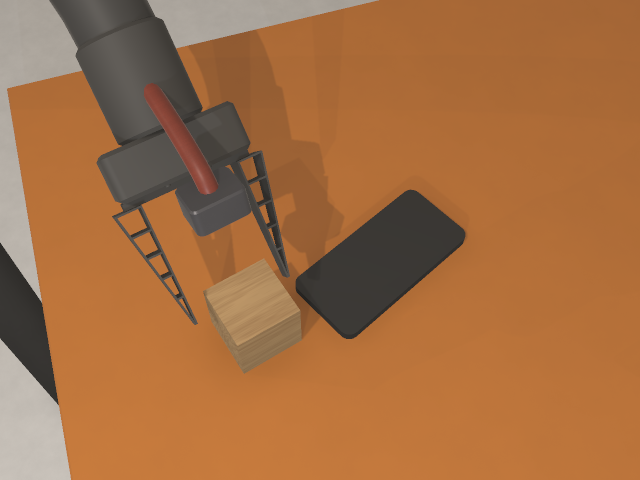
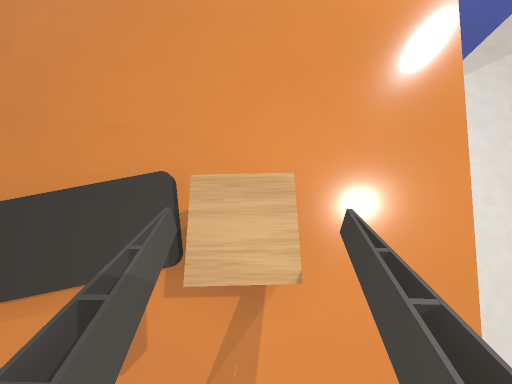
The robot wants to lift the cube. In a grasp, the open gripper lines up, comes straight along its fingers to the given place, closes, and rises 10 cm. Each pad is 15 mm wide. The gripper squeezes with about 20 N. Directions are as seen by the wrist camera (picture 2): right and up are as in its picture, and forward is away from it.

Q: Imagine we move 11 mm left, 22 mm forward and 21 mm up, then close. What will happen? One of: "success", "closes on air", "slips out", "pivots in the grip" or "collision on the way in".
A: success

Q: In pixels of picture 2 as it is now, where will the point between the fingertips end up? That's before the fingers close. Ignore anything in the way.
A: (237, 178)

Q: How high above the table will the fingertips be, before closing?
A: 56 mm

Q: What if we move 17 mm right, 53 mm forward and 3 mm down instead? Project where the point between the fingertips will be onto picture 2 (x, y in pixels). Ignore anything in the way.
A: (280, 214)

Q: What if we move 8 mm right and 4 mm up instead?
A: (275, 211)
